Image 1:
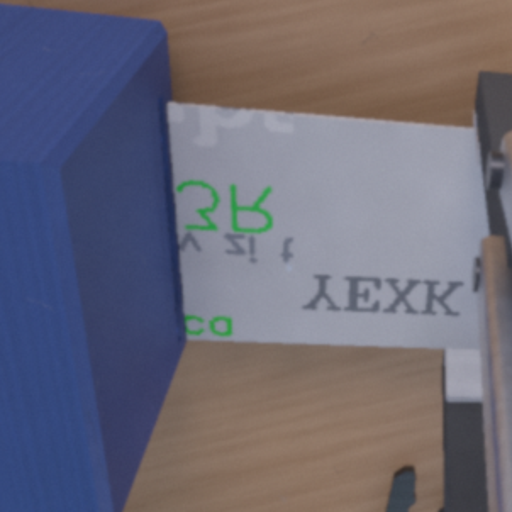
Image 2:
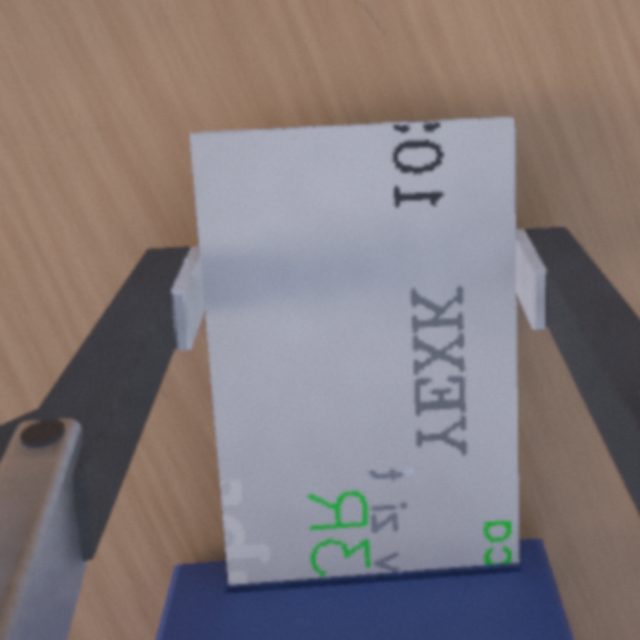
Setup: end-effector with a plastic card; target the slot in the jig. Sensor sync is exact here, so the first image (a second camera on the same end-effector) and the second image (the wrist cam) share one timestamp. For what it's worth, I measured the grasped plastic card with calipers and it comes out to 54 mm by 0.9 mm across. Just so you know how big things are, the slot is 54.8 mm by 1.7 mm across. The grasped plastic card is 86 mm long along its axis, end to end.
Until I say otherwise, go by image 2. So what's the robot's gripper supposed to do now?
It's lined up and straight, so push it straight in.
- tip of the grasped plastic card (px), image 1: (177, 230)
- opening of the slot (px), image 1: (171, 229)
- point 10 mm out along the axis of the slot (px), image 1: (225, 232)
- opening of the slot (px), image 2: (375, 577)
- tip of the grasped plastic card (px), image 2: (375, 572)
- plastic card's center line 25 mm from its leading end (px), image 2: (369, 452)
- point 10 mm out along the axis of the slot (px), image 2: (373, 530)
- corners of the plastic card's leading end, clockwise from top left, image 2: (237, 581), (510, 559), (511, 563), (236, 584)
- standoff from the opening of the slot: 1.3 mm
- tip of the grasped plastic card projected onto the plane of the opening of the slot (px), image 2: (375, 577)
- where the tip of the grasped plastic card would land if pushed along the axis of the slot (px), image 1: (170, 230)
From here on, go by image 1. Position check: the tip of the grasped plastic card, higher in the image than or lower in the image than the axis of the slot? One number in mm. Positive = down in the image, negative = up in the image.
0.2
